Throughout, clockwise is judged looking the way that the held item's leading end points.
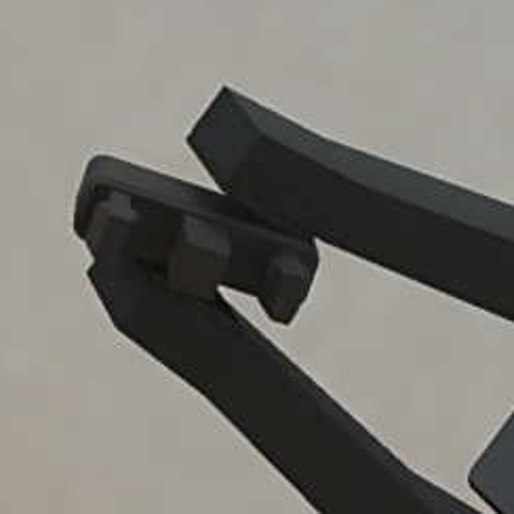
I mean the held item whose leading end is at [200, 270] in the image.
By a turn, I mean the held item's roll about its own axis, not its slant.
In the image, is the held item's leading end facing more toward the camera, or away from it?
Toward
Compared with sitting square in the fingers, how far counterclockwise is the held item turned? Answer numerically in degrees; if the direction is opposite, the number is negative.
-17
